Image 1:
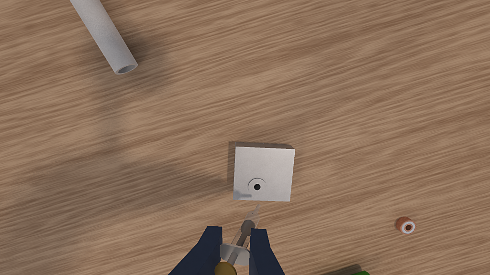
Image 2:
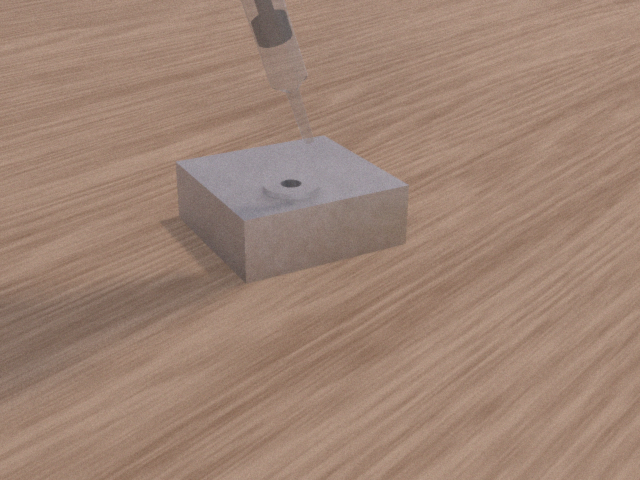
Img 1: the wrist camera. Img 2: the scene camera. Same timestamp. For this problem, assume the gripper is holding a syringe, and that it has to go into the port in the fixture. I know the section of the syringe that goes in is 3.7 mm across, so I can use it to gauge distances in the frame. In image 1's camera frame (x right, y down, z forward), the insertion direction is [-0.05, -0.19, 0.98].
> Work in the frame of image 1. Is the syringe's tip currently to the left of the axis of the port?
Yes

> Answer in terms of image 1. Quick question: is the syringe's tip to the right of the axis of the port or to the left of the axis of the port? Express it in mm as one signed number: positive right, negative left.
-2.2

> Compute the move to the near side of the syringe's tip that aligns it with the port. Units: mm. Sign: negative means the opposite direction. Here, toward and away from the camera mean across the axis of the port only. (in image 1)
9.6

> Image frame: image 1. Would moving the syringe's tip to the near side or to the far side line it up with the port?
Near side

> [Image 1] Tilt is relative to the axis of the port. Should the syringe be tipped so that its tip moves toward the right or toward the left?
Its tip should move toward the left.

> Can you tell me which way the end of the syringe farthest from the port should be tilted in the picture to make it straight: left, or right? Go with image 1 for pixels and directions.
Right
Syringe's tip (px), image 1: [259, 205]
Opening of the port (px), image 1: [257, 187]
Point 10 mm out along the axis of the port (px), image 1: [258, 191]
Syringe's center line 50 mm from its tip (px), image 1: [241, 241]
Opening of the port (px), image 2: [291, 183]
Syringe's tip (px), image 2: [309, 140]
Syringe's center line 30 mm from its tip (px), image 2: [277, 44]
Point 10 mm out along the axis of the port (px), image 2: [290, 151]
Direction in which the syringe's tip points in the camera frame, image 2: [0.27, 0.77, 0.57]
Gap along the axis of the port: 16.2 mm
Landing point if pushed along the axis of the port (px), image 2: [308, 194]
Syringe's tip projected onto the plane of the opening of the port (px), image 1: [257, 196]

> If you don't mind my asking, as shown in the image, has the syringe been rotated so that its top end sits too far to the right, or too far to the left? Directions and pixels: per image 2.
Its top end sits 16.4° too far to the left.

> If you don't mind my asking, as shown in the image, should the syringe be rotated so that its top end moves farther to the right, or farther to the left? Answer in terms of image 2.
Its top end should move 16.4° farther to the right.

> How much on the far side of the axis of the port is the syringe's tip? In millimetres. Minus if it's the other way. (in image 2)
-8.4

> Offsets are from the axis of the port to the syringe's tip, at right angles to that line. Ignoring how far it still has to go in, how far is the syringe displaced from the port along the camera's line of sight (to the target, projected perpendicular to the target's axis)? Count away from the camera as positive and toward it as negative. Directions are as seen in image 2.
-8.4 mm
